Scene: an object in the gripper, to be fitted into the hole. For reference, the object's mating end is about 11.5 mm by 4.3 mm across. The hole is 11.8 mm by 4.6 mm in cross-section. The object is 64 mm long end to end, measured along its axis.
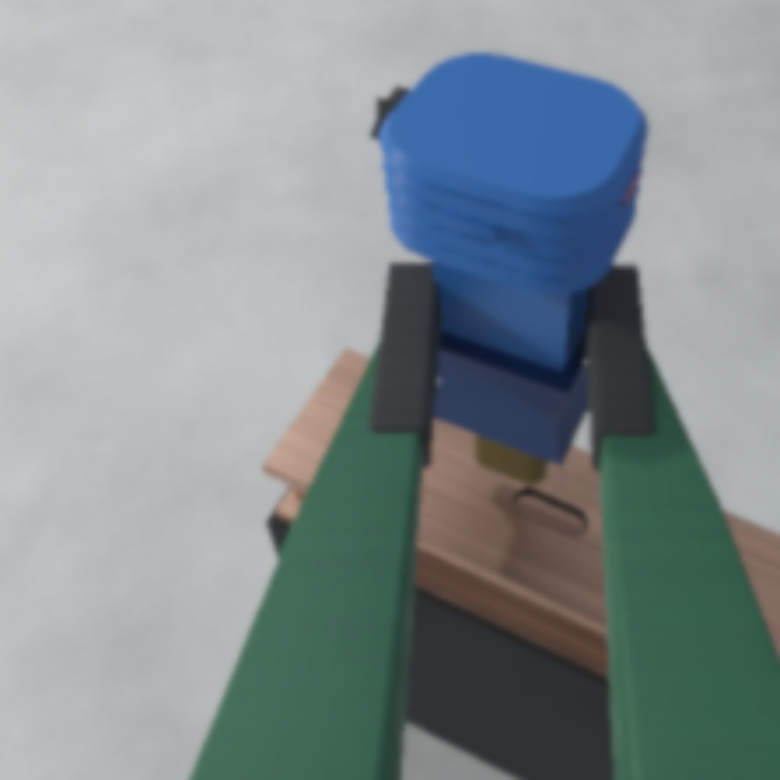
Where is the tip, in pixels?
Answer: (510, 465)
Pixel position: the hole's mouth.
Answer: (550, 511)
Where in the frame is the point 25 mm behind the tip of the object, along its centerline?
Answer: (511, 364)
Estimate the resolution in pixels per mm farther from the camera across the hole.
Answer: 5.9
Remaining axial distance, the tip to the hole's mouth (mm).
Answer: 5.8 mm
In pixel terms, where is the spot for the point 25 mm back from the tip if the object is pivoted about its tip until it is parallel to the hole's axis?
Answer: (525, 372)
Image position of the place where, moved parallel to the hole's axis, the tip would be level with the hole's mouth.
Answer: (507, 483)
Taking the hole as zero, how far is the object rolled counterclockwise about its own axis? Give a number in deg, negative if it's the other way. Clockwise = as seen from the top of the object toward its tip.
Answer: 1
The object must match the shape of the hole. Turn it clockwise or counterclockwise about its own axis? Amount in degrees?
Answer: 1 degree clockwise
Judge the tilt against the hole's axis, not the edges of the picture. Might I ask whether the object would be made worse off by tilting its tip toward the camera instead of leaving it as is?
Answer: Yes
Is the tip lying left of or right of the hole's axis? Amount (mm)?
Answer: 7.3 mm left
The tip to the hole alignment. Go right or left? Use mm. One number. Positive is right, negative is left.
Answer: 7.3
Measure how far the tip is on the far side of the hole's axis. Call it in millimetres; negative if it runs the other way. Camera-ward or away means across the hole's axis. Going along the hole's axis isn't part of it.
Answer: 3.1
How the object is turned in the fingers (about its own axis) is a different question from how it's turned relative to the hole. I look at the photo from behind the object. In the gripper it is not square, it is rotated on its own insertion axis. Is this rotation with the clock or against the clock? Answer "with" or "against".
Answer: with
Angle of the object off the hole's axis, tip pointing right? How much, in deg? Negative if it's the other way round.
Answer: 5
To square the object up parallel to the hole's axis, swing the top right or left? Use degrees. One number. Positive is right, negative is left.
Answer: 5
